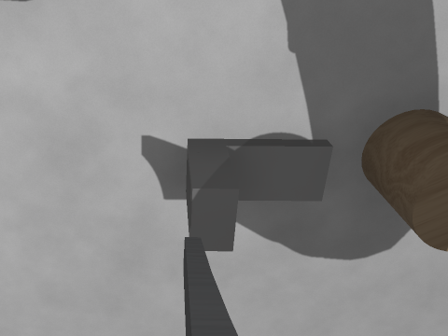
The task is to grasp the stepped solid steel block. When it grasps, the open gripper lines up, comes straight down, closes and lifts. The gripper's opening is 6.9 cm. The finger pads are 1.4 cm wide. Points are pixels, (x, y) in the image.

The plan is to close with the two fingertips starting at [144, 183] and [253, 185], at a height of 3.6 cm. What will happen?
It's held firmly, and lifts cleanly.
